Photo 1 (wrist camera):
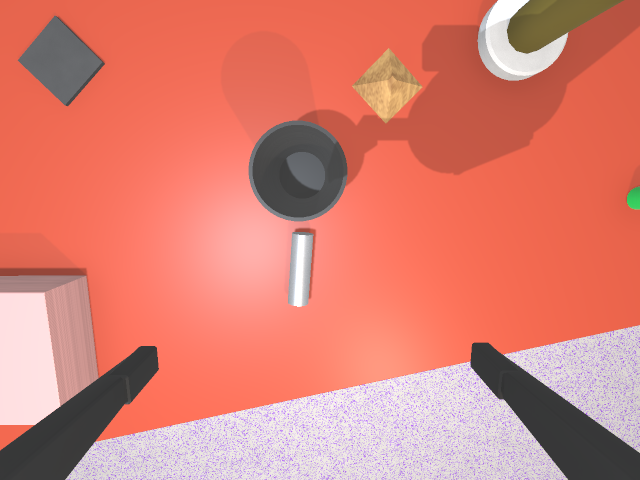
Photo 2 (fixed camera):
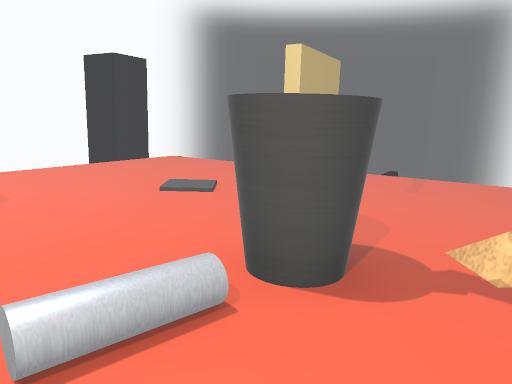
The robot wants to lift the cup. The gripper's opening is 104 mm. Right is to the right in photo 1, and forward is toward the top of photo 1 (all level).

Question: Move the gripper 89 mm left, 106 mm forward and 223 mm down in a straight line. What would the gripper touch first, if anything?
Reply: The cup
